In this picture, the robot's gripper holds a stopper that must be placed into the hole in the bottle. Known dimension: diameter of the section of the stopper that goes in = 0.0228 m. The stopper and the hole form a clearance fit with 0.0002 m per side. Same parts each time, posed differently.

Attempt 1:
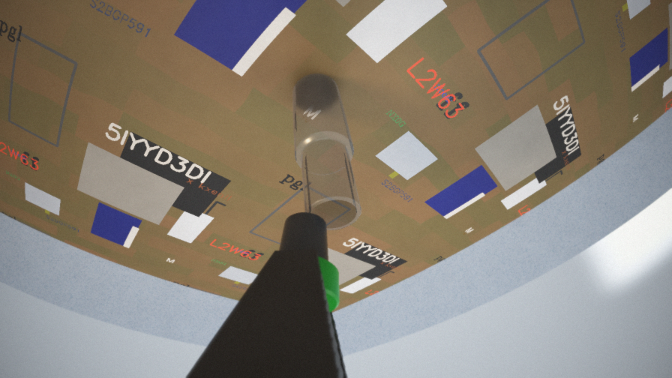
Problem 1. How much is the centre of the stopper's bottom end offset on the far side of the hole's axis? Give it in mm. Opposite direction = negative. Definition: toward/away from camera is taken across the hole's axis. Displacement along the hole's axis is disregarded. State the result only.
0.5

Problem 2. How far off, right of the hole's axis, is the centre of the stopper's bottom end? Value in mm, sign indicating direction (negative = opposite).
-14.2

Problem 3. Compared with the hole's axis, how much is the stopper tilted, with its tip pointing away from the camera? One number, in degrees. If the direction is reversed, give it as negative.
5

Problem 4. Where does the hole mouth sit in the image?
[333, 215]

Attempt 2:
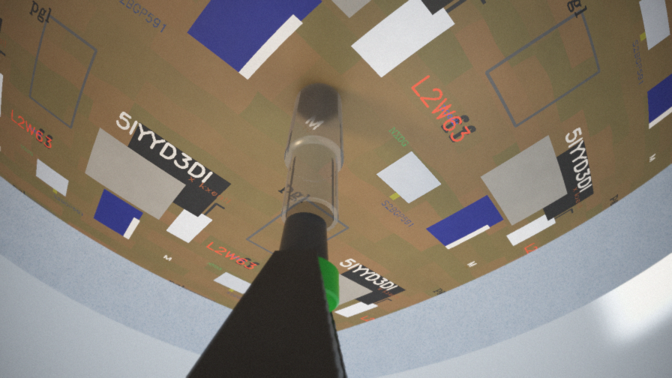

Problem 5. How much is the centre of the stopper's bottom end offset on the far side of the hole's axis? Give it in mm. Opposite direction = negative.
3.6

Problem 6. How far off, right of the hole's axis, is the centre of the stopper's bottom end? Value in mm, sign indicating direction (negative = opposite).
-1.7

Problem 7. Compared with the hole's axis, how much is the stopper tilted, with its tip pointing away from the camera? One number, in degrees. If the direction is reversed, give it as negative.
0

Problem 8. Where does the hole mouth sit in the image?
[309, 217]
